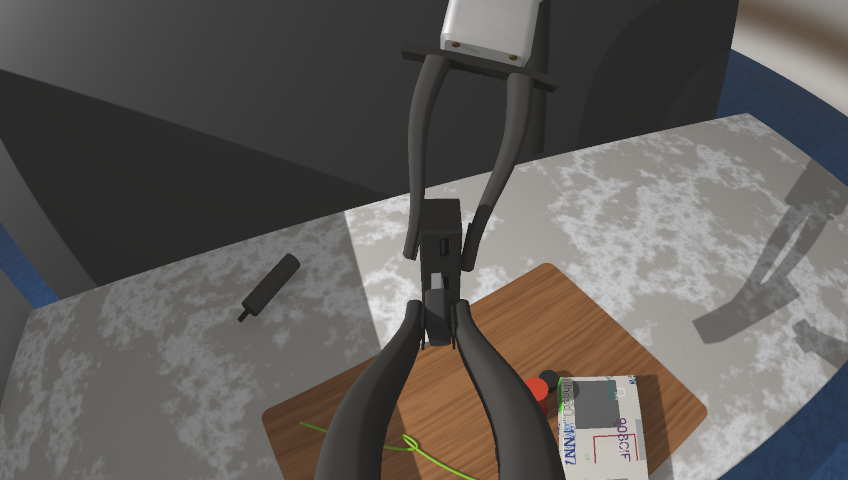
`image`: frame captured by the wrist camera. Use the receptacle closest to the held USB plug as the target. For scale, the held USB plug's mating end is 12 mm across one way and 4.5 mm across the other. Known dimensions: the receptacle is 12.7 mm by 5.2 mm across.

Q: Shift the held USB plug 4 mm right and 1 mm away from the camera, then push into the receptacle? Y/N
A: No. Roll the held USB plug 8° clockwise, as seen from its rear end. Then make that move, and slide it straight in.
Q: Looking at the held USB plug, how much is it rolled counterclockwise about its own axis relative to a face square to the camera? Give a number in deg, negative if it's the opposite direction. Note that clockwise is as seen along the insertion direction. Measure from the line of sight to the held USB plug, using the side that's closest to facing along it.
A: 8
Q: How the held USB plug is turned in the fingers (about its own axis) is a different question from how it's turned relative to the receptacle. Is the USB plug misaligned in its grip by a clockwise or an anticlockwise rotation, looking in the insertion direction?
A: Anticlockwise
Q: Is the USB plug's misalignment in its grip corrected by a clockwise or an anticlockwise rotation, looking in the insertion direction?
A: Clockwise
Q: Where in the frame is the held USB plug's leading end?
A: (437, 281)
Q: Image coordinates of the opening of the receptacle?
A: (444, 247)
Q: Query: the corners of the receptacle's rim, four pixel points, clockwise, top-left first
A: (439, 238), (449, 238), (449, 256), (439, 256)
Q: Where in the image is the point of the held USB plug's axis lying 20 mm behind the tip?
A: (438, 313)
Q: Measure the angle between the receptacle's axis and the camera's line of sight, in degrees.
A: 40°
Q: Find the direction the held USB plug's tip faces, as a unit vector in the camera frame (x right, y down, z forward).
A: [0.00, -0.62, 0.78]
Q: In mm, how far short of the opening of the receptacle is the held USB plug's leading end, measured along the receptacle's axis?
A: 26 mm
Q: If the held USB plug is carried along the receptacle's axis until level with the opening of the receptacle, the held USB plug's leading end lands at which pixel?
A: (437, 245)
